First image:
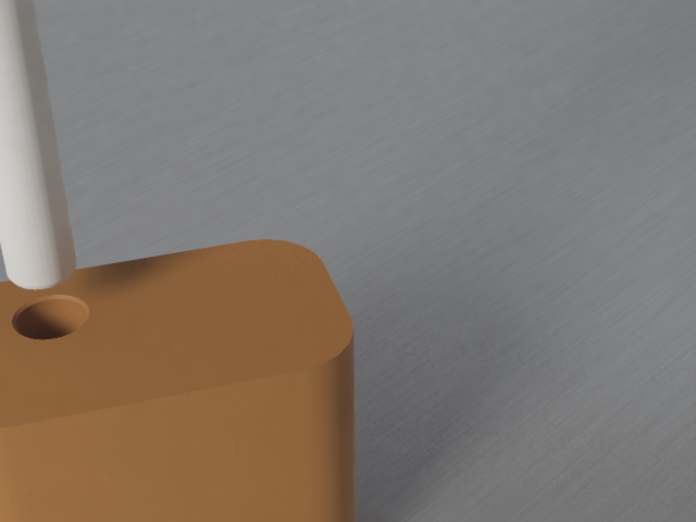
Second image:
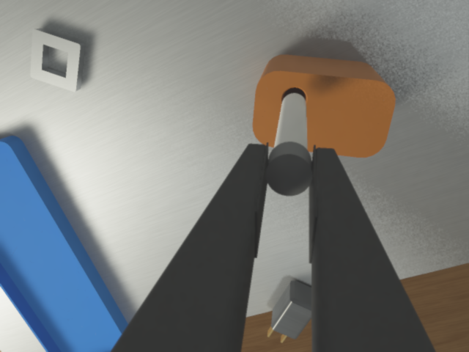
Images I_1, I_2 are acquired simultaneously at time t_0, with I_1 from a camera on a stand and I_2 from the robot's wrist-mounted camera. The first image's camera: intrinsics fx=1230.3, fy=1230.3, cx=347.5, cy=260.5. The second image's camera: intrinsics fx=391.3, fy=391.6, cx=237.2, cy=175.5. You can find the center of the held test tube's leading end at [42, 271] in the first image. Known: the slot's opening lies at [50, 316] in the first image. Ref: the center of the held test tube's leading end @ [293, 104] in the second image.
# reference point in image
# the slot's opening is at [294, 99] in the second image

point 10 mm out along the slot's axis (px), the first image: [42, 270]
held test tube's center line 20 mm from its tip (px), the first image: [24, 171]
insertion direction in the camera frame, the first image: [0.01, 0.83, 0.55]
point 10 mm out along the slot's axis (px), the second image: [294, 104]
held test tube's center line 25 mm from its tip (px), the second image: [292, 119]
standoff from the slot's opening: 9.7 mm
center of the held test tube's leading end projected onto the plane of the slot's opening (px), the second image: [294, 99]
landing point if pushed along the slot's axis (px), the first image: [50, 317]
